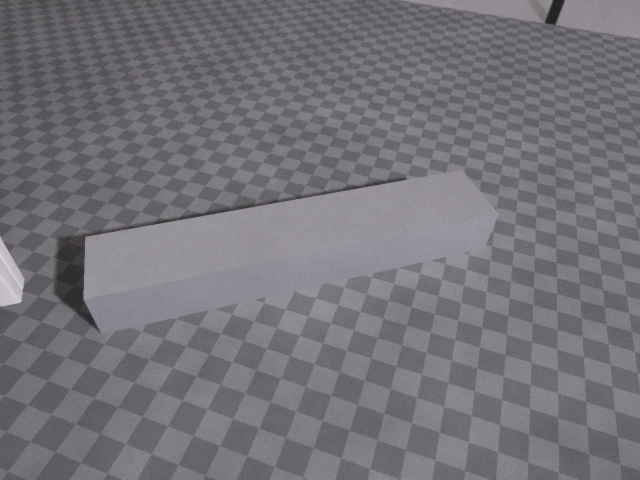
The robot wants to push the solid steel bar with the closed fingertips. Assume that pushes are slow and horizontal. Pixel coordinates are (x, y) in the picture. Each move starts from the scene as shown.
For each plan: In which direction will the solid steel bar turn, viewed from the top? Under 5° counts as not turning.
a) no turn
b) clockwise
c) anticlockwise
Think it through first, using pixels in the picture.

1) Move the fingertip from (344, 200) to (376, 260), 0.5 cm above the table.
Center of mass: (301, 243)
Looking along the push, its line passes 4.3 cm left of the center of mass.
Pushing on the left turns it clockwise.
Answer: b

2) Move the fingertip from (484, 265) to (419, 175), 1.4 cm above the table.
Center of mass: (301, 243)
Looking along the push, its line passes 9.9 cm right of the center of mass.
Pushing on the right turns it counterclockwise.
Answer: c
